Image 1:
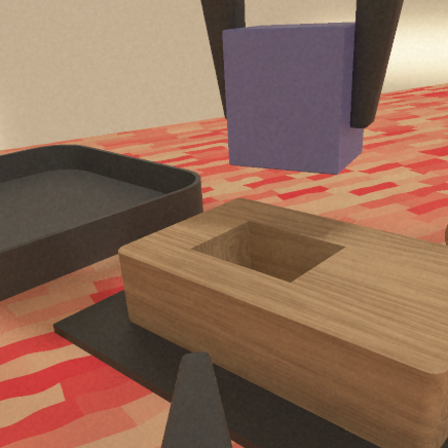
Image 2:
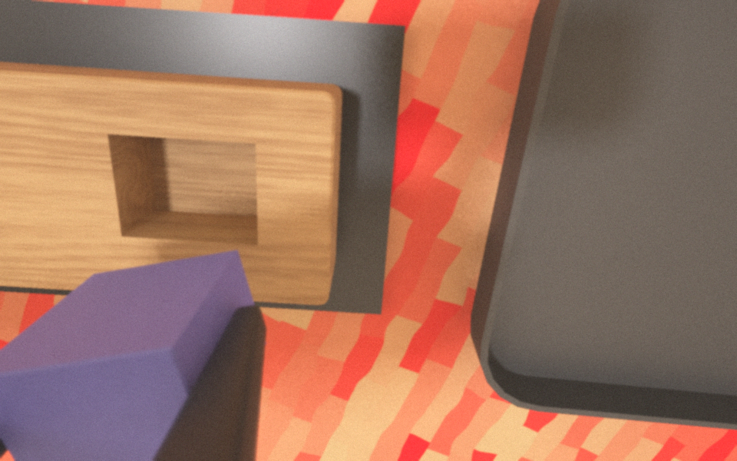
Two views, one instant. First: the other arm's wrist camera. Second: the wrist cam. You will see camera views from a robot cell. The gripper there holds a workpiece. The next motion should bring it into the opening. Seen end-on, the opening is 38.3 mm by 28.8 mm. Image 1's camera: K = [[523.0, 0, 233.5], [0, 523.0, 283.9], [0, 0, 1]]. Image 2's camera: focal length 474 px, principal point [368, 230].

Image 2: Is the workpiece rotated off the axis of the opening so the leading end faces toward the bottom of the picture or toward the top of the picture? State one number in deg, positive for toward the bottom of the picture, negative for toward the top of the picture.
0

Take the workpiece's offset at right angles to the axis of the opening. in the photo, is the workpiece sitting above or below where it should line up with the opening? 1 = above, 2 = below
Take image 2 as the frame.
2

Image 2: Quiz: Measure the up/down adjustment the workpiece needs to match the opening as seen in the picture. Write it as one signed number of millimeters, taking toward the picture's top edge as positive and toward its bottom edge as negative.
+23.5 mm

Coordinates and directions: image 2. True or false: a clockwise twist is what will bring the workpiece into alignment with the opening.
True

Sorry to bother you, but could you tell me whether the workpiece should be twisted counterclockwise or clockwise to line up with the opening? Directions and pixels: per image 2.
Clockwise

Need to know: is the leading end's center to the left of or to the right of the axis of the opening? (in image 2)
Right

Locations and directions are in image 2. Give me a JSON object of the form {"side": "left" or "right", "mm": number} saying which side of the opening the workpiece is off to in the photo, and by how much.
{"side": "right", "mm": 4.0}

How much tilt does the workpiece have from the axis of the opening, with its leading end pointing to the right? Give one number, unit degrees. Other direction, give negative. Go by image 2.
0

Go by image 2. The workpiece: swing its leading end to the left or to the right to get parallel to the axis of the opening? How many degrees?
0 degrees
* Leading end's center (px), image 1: [296, 159]
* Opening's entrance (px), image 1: [267, 247]
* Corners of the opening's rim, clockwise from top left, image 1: [190, 248], [249, 221], [346, 246], [290, 282]
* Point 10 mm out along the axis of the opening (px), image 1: [266, 217]
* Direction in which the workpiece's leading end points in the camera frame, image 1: [0.05, 0.88, 0.47]
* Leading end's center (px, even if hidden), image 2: [183, 308]
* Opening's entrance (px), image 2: [185, 191]
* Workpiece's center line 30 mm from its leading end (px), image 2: [122, 391]
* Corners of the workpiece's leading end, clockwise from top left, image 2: [97, 274], [236, 251], [264, 340], [134, 360]
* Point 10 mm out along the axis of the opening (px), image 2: [171, 203]
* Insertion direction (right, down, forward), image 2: [0.01, -0.36, 0.93]
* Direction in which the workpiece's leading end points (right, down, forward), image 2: [0.01, -0.36, 0.93]
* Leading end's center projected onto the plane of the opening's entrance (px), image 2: [211, 270]
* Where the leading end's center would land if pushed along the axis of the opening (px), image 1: [296, 221]
